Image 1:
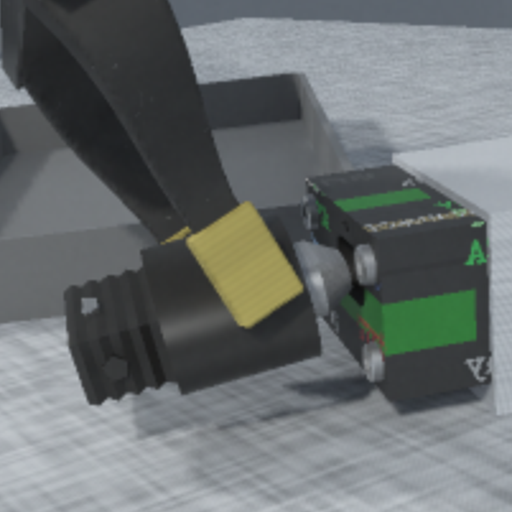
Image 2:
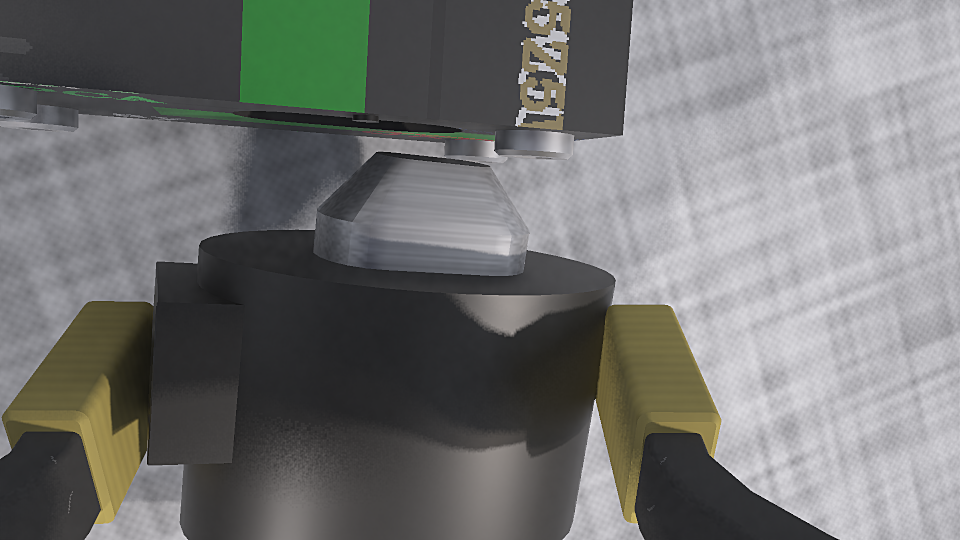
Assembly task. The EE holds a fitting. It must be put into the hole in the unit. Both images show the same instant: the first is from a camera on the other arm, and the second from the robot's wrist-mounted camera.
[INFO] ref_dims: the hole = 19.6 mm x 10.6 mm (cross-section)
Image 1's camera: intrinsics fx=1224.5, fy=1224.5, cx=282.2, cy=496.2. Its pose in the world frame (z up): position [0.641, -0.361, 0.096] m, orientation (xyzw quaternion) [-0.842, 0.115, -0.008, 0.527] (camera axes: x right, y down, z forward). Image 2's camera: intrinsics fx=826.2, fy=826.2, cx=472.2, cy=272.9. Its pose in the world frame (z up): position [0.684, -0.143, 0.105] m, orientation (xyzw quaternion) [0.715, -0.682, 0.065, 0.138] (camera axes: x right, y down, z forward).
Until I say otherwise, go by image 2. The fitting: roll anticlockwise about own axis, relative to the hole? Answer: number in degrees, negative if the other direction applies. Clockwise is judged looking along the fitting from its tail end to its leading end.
-5
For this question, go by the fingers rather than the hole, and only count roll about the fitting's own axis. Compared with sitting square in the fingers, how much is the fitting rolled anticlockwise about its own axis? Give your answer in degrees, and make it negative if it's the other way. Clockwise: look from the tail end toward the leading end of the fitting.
-19
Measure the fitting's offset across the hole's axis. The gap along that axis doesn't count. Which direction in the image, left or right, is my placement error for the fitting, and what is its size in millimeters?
Right, 7.2 mm
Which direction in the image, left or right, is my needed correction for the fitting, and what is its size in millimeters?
Left, 7.2 mm
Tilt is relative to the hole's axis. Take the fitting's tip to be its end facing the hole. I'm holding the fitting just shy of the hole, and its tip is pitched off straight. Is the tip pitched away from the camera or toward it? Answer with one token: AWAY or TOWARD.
TOWARD
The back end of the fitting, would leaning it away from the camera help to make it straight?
No
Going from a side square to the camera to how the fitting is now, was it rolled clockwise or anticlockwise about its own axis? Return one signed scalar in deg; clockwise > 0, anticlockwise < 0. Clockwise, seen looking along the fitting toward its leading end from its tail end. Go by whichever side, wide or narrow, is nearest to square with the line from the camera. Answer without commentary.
+19
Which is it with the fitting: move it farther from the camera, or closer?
Move it farther from the camera, 1.2 mm.
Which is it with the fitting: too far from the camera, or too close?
Too close to the camera, 1.2 mm.
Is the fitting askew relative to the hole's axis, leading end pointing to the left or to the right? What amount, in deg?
Right, 4°
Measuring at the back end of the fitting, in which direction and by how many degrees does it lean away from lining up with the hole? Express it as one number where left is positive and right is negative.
+4°
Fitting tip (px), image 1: (344, 269)
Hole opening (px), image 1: (350, 270)
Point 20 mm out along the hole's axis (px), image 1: (241, 288)
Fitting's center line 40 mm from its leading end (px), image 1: (120, 333)
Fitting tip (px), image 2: (434, 159)
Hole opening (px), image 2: (351, 122)
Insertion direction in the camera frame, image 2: [0.06, -0.99, -0.10]
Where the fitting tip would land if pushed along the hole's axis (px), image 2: (435, 127)
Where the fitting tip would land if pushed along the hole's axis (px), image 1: (359, 266)
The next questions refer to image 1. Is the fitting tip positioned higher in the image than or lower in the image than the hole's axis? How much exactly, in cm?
Higher, 0.04 cm
